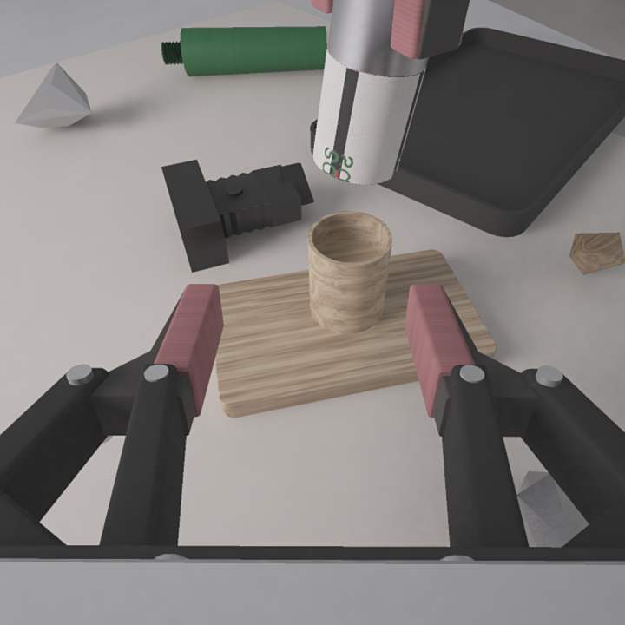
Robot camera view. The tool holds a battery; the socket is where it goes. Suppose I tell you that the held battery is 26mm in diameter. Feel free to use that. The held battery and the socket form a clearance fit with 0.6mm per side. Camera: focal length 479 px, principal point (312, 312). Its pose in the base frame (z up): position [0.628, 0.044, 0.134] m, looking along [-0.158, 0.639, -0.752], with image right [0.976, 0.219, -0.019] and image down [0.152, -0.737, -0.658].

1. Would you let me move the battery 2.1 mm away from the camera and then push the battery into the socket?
Not yet. Tilt the battery's rear end 8° left, pivoting on its tip. Then make that move, and slide it straight in.
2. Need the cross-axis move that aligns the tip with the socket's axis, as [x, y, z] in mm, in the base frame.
[-0.7, 2.1, 0.0]
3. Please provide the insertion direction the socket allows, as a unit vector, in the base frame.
[0.00, 0.00, -1.00]
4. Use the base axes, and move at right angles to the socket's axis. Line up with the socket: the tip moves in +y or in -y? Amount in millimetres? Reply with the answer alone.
2.1 mm +y
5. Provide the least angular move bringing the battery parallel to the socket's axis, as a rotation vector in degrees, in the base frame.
[3, -8, 0]
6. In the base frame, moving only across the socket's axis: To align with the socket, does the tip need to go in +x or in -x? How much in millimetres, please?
0.7 mm -x
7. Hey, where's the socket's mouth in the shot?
(350, 236)
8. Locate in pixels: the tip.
(355, 161)
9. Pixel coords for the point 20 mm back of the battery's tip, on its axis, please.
(368, 95)
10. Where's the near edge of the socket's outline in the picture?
(348, 262)
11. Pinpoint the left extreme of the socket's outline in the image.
(312, 235)
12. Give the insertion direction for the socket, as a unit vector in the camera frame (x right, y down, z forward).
[0.02, 0.66, 0.75]
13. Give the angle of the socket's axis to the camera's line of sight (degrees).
50
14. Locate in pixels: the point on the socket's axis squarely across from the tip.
(354, 157)
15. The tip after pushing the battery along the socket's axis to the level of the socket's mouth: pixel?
(351, 240)
